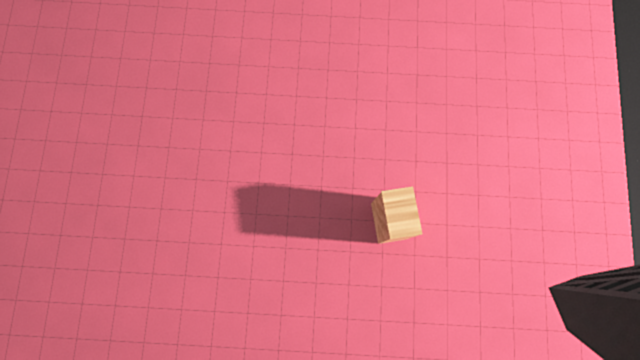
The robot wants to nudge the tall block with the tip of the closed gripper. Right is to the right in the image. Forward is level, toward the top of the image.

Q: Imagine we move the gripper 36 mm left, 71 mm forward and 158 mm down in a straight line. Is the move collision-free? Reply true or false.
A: false
